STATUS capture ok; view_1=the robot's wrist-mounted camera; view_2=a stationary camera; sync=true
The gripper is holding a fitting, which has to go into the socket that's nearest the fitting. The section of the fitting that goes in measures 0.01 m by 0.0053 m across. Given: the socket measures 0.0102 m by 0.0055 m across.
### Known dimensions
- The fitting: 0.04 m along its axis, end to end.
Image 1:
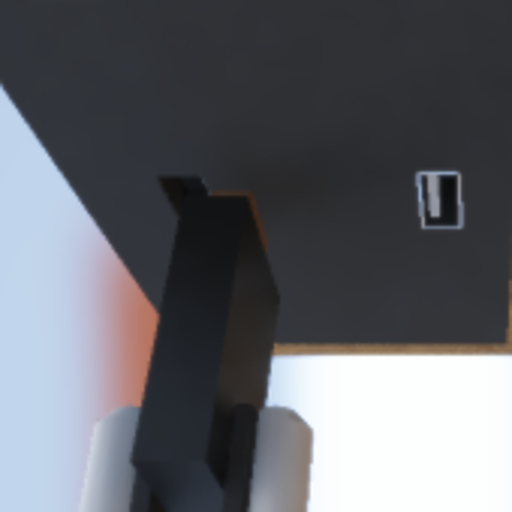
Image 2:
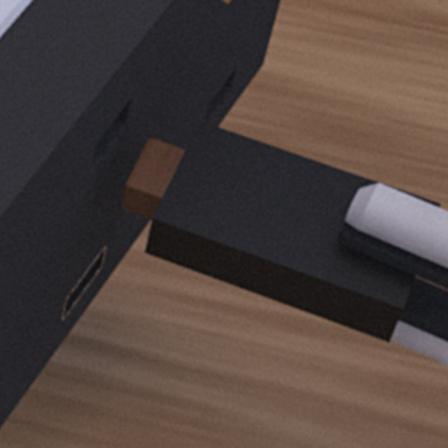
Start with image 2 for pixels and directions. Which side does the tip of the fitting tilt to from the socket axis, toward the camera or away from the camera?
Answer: toward
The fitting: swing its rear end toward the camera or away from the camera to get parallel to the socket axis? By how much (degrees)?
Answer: toward, 5°
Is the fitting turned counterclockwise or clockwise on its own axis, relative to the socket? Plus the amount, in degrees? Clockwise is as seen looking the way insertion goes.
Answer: 0°
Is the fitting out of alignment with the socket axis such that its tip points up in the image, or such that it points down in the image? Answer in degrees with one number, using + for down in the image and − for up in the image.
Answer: 6
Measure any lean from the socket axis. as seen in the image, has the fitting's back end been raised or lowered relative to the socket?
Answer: it's been raised.
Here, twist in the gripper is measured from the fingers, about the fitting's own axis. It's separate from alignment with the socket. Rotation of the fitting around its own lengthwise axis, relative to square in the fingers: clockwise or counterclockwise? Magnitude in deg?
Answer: 0°
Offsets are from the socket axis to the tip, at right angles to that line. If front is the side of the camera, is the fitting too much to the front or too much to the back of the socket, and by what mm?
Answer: Too much to the back, 6.9 mm.
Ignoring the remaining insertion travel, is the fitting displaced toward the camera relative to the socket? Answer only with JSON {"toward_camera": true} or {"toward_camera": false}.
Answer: {"toward_camera": false}
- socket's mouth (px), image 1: (190, 201)
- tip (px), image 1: (240, 216)
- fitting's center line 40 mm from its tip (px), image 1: (195, 501)
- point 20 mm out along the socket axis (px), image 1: (172, 337)
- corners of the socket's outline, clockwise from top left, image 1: (157, 177), (200, 177), (221, 223), (181, 222)
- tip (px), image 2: (135, 172)
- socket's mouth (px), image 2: (111, 134)
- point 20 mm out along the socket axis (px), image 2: (244, 196)
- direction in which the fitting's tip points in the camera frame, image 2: [-0.91, -0.34, 0.25]
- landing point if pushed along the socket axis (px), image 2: (111, 161)
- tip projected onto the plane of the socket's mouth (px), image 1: (243, 192)
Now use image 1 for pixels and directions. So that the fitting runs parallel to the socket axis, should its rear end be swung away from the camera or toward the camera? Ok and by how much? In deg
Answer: away, 7°
